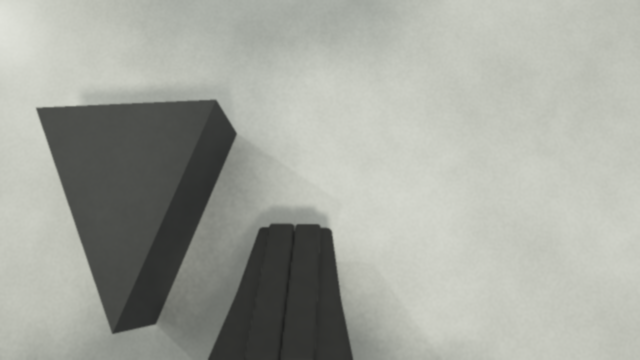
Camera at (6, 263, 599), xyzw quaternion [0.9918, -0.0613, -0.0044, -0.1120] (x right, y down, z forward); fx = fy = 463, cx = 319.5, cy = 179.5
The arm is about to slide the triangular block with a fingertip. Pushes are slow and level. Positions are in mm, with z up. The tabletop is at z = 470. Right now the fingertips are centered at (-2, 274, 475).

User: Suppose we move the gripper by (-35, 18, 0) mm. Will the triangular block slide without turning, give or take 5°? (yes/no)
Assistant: yes
